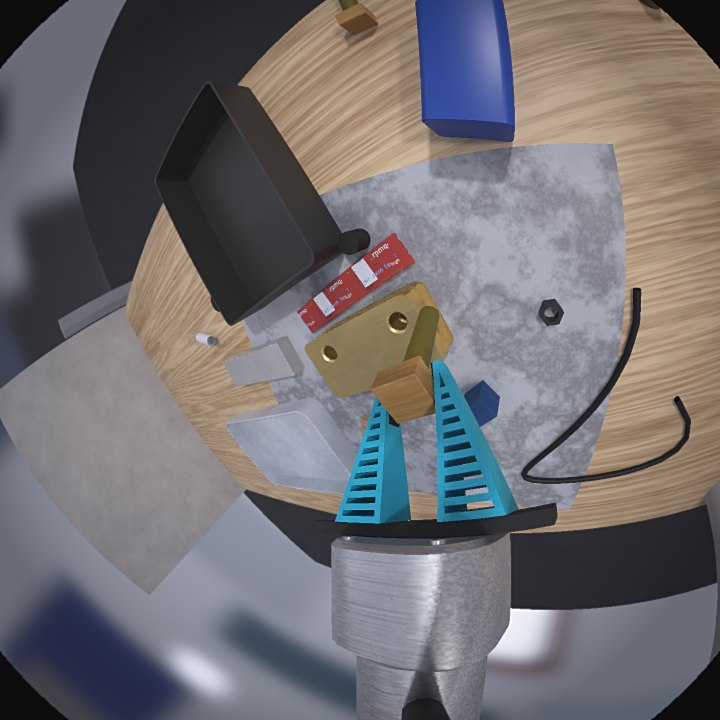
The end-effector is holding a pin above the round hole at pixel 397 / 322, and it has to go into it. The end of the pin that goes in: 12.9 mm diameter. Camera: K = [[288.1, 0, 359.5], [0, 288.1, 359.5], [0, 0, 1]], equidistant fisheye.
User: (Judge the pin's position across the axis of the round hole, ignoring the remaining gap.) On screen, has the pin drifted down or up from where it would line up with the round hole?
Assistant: Up
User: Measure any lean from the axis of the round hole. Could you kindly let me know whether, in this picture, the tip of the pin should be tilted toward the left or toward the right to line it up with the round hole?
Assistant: The tip should be tilted toward the right.
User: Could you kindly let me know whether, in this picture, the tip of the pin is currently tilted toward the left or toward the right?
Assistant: The tip is tilted toward the left.
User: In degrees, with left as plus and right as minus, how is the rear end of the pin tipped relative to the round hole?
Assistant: -9°
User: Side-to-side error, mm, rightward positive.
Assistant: 22.4 mm
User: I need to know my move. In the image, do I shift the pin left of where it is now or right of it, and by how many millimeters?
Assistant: Left of it, 22.4 mm
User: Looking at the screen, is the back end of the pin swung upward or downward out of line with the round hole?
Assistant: downward
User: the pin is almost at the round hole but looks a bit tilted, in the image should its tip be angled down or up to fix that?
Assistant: its tip should be angled down.
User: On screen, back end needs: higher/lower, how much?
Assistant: Higher, 3°
